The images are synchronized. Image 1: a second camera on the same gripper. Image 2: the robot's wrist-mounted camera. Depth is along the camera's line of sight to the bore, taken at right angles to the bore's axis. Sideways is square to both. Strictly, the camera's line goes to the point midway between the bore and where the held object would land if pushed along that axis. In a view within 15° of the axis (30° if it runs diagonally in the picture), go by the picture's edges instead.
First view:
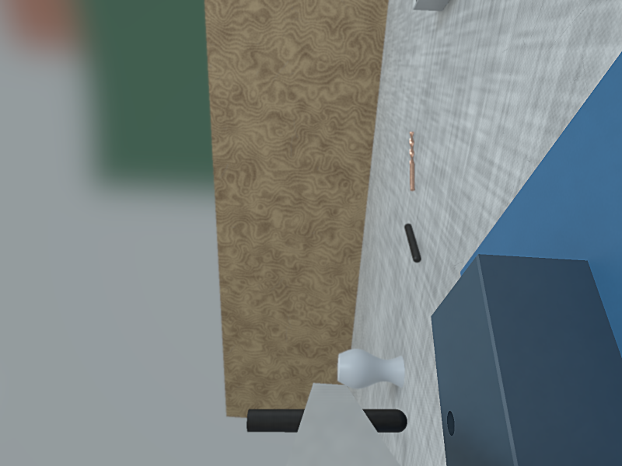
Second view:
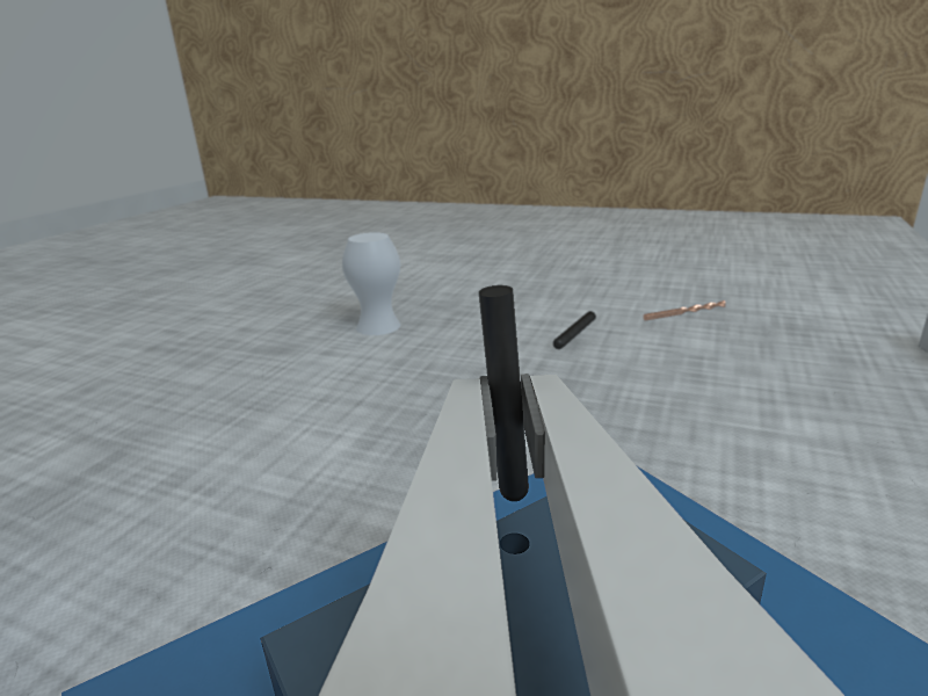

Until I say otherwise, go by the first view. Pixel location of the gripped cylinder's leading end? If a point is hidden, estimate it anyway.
[407, 420]

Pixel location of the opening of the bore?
[450, 423]

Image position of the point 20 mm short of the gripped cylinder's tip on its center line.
[338, 420]

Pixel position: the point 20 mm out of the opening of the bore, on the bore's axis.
[382, 418]

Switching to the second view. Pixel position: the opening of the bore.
[514, 543]

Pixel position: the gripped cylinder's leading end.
[514, 498]

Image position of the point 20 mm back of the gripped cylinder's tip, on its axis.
[507, 417]

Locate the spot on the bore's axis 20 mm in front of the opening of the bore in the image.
[513, 468]

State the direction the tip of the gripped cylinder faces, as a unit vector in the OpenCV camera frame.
[0.11, 0.90, 0.41]

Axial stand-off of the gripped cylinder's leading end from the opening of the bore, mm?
12.9 mm

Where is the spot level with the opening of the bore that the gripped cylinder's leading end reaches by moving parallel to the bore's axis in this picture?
[515, 545]

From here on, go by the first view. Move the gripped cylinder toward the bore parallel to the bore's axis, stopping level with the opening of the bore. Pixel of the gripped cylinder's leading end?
[451, 423]

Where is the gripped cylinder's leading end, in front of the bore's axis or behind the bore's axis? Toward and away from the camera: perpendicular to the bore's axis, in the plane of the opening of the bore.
In front

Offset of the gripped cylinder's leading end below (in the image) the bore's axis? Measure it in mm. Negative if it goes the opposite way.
+0.1

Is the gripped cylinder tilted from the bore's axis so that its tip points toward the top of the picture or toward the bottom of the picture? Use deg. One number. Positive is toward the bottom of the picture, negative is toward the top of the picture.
-3

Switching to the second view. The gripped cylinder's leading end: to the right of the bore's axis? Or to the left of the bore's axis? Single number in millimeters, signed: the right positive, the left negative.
+0.2
